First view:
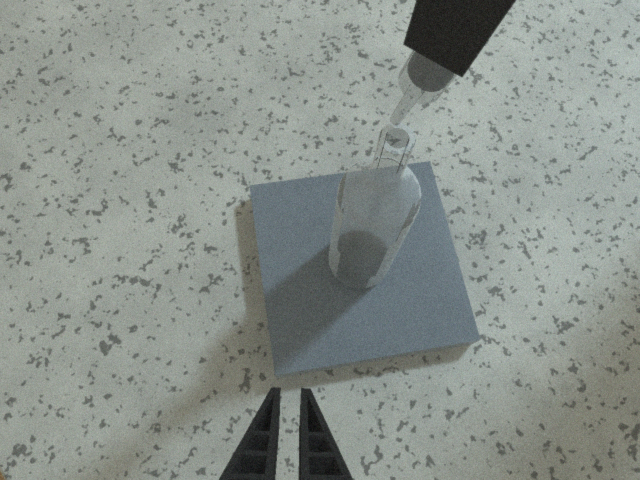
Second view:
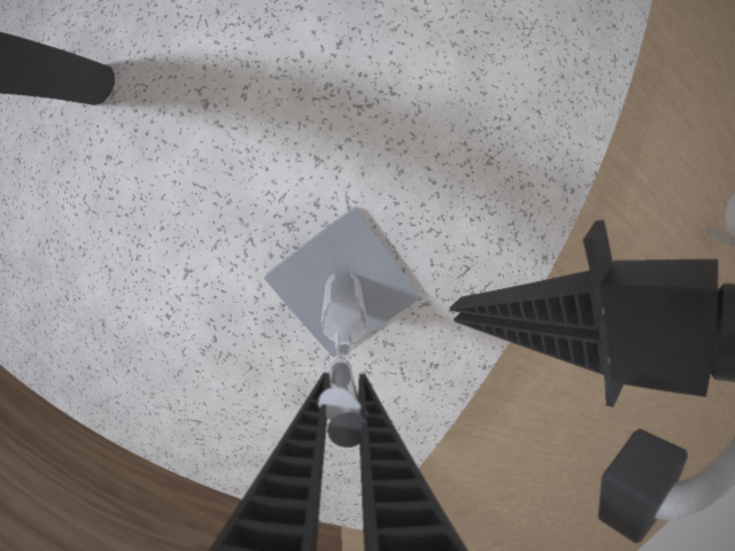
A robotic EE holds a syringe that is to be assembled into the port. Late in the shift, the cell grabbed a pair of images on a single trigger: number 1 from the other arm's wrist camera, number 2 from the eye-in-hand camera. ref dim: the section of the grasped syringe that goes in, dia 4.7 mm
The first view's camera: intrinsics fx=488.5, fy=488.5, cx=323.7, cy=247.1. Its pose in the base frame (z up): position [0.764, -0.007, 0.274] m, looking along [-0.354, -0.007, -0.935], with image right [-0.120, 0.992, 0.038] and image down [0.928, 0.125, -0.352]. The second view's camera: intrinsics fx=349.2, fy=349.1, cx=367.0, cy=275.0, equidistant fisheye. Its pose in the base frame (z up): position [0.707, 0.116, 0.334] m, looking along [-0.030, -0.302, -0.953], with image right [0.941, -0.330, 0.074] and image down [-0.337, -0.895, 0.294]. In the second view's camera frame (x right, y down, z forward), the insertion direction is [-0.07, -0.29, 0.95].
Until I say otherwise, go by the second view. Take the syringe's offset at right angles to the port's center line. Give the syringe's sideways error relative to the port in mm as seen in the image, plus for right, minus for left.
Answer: -4.1 mm
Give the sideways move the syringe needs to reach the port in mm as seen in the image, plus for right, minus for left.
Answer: +4.1 mm
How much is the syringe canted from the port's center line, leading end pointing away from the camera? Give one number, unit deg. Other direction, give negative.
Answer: +11
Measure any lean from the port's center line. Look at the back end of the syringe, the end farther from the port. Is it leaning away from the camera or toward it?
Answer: Toward it
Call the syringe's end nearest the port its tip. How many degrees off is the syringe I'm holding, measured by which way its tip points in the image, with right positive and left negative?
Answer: -2°
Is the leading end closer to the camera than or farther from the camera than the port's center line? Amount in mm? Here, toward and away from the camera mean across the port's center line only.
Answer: 3.2 mm farther
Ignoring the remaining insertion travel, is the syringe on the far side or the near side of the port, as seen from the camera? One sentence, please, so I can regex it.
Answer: It is on the far side.
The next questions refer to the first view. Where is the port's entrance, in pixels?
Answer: [397, 138]
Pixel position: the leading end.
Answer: [395, 119]
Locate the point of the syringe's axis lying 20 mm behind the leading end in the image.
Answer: [417, 87]
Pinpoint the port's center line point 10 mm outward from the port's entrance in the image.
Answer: [403, 120]
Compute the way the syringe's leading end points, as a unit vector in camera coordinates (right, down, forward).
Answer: [-0.19, 0.23, 0.96]
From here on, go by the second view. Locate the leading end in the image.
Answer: [338, 356]
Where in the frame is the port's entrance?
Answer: [344, 349]
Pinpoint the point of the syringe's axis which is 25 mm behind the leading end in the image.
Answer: [340, 370]
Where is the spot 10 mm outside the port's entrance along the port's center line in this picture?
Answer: [345, 357]
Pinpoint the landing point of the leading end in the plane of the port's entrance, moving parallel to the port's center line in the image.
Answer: [338, 354]
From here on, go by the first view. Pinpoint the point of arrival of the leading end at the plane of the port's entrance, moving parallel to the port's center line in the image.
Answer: [393, 124]
